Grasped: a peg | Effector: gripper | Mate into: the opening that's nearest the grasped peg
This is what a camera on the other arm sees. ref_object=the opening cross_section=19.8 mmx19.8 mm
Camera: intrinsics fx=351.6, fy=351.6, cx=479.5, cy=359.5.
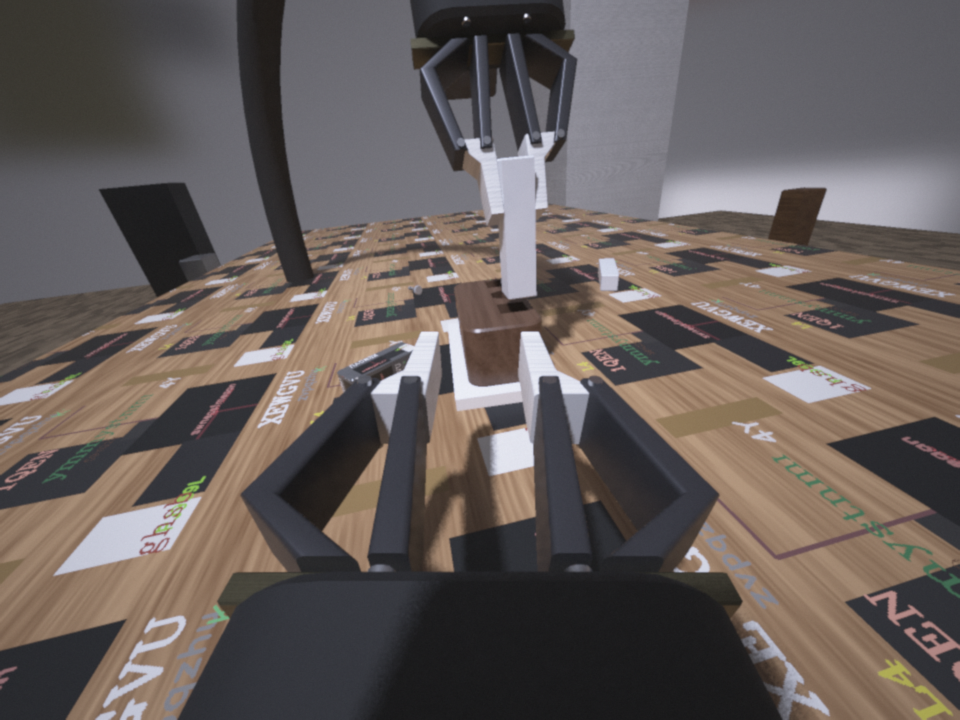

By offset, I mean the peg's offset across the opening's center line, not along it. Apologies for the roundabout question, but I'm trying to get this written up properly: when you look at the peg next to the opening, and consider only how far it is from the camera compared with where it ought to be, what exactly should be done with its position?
Move it farther from the camera
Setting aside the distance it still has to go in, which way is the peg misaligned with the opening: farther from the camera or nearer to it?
Nearer
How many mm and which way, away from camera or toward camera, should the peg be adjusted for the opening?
4 mm away from the camera.
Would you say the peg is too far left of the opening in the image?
No
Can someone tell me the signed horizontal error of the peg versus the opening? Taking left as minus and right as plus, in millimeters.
+5 mm
